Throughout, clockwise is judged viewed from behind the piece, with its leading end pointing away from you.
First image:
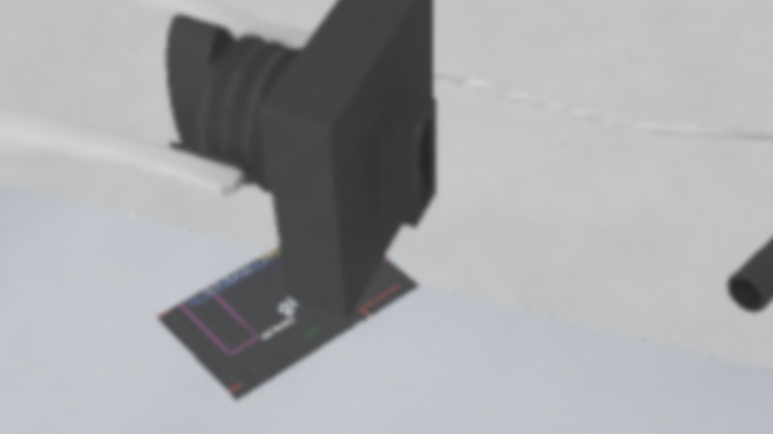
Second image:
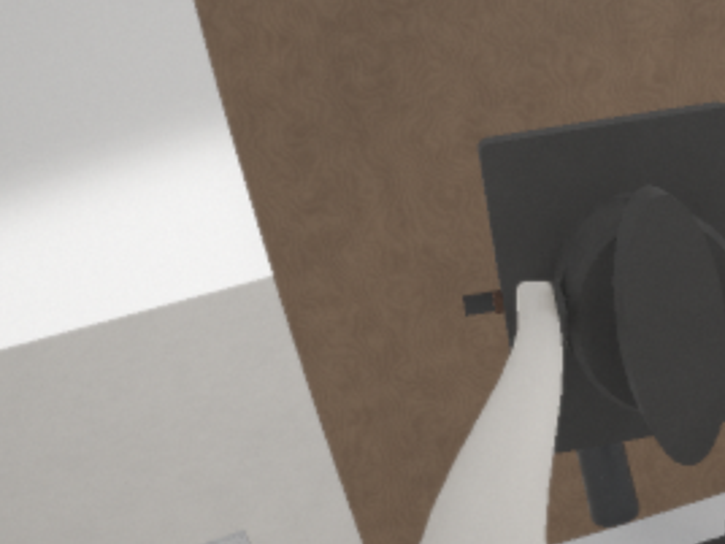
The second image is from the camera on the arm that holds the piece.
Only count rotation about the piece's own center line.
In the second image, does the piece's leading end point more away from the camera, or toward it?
away

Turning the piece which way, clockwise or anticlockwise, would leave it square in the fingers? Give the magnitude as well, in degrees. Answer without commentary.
clockwise, 9°

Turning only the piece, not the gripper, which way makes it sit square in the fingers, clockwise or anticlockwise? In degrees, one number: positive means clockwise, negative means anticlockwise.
9
